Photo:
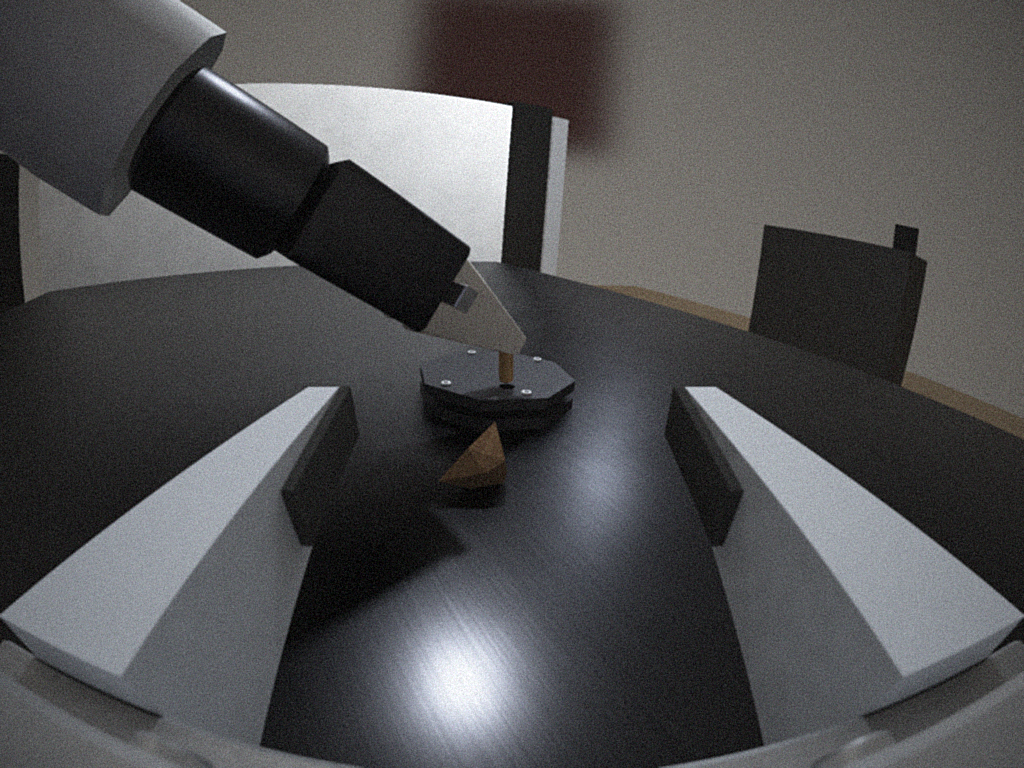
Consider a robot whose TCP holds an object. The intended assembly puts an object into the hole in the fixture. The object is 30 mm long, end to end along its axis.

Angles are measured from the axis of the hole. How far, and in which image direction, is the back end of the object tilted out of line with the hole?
4° to the left
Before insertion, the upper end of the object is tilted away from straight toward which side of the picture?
Left
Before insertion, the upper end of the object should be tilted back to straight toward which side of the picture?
Right
